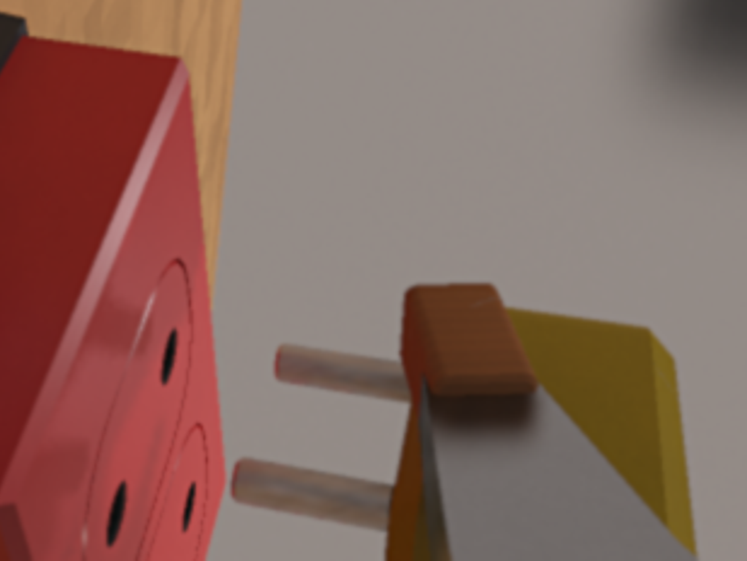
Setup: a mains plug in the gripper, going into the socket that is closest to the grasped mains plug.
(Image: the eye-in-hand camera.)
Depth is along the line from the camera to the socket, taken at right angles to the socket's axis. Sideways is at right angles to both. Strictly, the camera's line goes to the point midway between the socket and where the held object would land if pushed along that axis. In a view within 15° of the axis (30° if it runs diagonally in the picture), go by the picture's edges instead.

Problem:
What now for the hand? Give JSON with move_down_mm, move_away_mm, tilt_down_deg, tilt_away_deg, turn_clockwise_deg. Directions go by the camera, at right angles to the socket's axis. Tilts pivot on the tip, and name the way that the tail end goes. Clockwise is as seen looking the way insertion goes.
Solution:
{"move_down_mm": 3.8, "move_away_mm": -2.4, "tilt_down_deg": 1, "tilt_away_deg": 3, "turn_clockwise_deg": -18}

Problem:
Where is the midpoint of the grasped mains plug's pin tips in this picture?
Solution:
(257, 416)

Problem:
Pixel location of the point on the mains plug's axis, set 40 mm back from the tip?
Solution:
(645, 484)

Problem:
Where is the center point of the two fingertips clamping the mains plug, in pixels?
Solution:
(438, 420)

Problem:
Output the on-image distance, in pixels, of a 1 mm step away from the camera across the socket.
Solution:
2.1

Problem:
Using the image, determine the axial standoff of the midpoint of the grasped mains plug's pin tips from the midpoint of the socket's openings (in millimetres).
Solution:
11.5 mm

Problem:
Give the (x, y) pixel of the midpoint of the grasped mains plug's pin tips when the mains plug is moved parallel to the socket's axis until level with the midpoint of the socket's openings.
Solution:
(156, 395)
